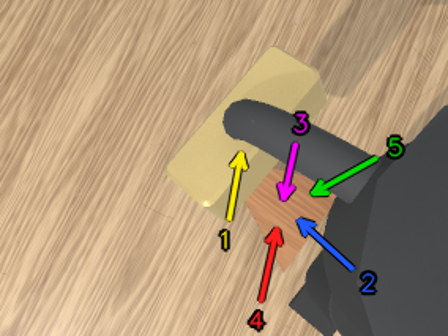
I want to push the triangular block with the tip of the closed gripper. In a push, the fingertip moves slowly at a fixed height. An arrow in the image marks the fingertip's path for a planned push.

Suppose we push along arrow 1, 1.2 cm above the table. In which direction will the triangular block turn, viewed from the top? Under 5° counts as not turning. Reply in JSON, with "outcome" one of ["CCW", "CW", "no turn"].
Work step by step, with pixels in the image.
The push goes from (229, 219) to (241, 154).
In the image, it goes mostly up.
The center of mass is at (282, 204).
The push's line passes left of the center of mass.
Pushing up, left of the center of mass, turns it clockwise.
Answer: {"outcome": "CW"}
